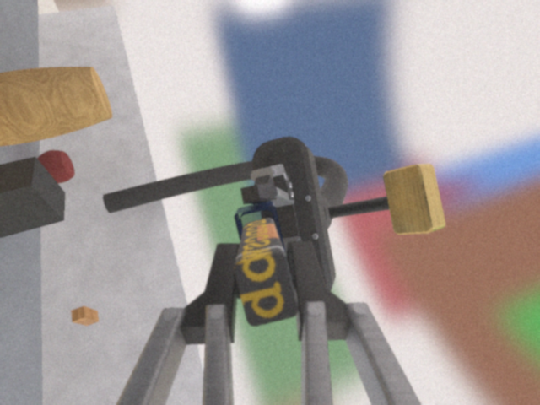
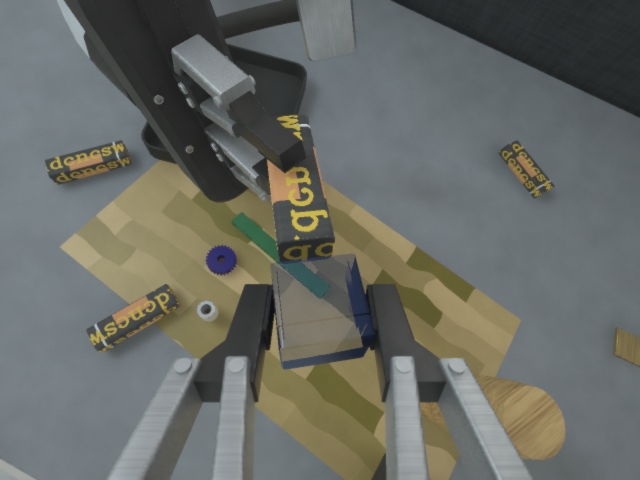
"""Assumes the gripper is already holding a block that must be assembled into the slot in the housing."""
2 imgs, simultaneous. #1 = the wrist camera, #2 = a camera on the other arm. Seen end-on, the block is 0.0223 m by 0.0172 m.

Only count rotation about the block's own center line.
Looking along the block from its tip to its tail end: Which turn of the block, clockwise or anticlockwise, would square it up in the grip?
anticlockwise
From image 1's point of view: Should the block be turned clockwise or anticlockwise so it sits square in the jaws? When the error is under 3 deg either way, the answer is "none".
clockwise
